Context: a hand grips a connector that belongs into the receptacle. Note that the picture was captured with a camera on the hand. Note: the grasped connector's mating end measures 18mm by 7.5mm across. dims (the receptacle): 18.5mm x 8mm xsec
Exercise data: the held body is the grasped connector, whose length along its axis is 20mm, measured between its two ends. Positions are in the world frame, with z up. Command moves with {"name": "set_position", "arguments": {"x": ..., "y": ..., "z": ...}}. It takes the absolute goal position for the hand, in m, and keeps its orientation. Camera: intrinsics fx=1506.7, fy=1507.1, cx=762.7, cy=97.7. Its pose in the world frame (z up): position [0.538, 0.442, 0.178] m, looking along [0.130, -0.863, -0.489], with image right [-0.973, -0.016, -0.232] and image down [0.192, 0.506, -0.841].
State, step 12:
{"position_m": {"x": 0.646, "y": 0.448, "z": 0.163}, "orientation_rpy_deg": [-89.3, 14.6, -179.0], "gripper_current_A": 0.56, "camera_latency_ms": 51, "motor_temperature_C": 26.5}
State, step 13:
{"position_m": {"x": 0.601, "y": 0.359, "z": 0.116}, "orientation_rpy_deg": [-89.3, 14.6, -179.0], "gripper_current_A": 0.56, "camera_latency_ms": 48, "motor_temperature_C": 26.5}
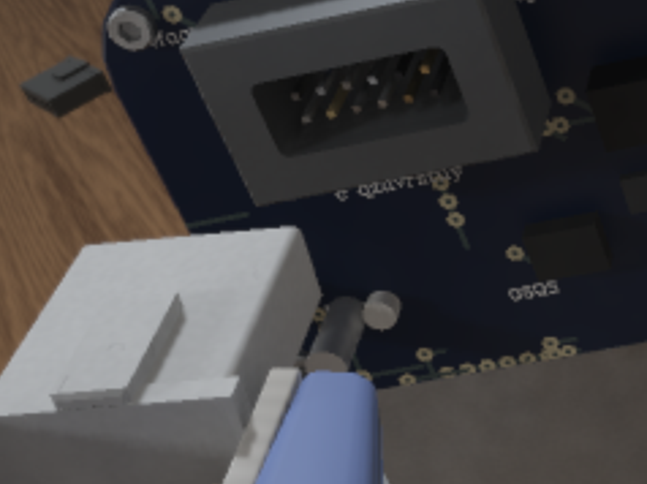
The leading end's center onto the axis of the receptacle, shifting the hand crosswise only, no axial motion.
{"name": "set_position", "arguments": {"x": 0.591, "y": 0.359, "z": 0.119}}
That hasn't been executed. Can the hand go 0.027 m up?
{"name": "set_position", "arguments": {"x": 0.601, "y": 0.359, "z": 0.143}}
